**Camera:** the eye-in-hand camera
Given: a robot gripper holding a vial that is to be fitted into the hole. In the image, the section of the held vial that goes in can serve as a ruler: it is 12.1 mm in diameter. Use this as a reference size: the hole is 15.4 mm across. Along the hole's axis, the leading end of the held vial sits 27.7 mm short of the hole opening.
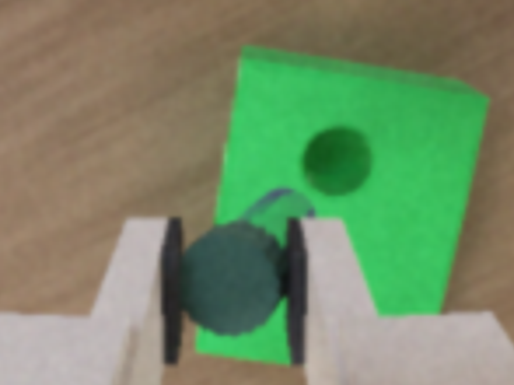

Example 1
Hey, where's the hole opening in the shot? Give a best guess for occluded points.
(338, 163)
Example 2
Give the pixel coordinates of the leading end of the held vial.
(285, 218)
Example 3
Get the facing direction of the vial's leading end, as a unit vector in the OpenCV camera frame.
[0.26, -0.07, 0.96]
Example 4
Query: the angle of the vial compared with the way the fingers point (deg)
16
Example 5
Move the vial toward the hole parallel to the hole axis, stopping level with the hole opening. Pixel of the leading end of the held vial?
(277, 177)
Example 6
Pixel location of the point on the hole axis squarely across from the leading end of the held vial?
(356, 202)
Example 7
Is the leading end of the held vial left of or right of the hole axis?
Left
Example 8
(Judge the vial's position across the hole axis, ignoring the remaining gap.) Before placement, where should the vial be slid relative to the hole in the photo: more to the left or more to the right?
It should be slid more to the right.
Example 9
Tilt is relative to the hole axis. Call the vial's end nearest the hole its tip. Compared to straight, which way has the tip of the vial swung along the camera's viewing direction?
Away from the camera
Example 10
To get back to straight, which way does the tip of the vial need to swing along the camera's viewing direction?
Toward the camera
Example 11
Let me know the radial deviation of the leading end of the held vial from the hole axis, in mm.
13.3
